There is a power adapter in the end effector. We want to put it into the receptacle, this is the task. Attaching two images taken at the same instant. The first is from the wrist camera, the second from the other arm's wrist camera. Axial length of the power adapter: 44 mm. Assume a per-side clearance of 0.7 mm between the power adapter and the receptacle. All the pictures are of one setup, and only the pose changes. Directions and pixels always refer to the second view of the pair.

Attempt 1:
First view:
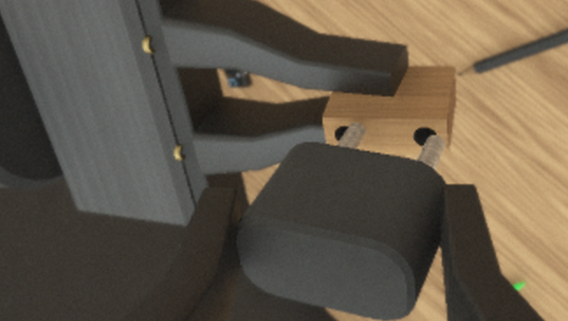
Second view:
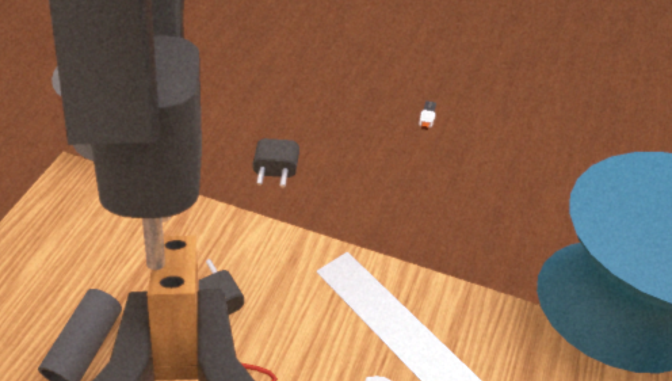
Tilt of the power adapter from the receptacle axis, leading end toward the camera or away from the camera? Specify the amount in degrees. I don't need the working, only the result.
11 degrees away

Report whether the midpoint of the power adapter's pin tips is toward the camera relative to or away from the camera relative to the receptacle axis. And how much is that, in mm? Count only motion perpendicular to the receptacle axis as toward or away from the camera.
3.9 mm away

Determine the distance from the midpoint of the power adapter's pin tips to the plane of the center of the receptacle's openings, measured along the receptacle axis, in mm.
4.1

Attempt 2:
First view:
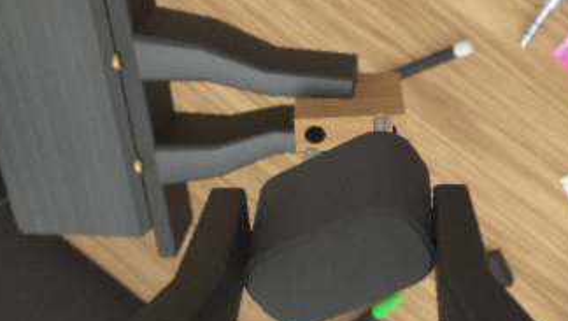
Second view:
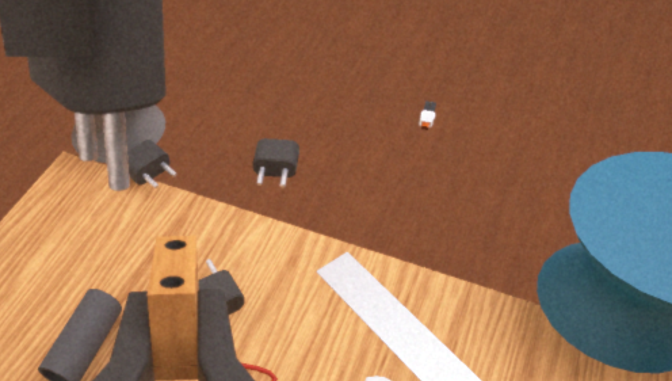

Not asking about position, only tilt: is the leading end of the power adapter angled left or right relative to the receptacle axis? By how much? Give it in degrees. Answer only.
1 degree left

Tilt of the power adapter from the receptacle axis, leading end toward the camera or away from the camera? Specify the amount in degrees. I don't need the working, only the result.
3 degrees away

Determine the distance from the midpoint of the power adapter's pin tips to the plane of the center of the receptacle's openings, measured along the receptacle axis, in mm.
23.6

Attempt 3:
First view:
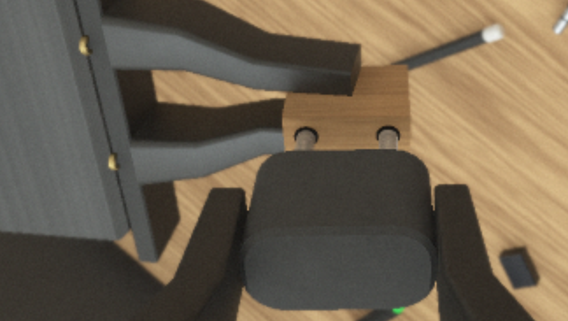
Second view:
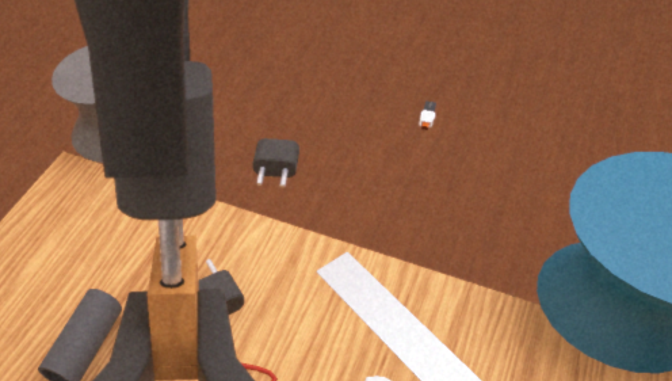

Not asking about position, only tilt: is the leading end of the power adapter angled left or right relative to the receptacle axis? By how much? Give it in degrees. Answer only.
0 degrees

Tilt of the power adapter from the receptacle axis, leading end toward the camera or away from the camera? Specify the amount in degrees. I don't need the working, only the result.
0 degrees

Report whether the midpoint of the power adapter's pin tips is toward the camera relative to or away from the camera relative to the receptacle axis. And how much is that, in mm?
0.0 mm

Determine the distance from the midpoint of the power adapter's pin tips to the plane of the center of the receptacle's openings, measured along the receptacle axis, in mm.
0.1
